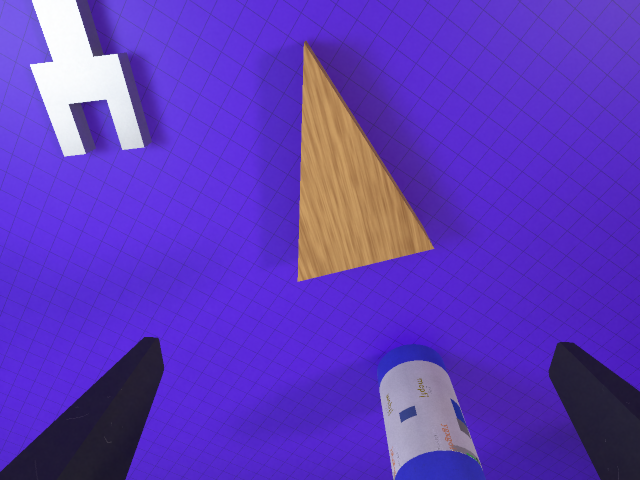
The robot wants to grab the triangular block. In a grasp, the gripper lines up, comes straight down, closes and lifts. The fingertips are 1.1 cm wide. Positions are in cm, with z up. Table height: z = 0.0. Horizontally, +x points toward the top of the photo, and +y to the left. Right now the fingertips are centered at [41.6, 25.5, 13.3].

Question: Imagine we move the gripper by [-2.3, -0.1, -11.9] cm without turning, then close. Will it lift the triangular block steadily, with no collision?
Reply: Yes

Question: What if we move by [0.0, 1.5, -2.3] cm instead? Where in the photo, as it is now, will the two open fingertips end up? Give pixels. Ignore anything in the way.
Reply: [134, 299] and [463, 303]

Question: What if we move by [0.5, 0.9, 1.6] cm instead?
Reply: [89, 386] and [550, 391]

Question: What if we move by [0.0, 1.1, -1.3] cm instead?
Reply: [136, 321] and [490, 325]

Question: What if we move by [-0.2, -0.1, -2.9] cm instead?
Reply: [197, 294] and [511, 298]
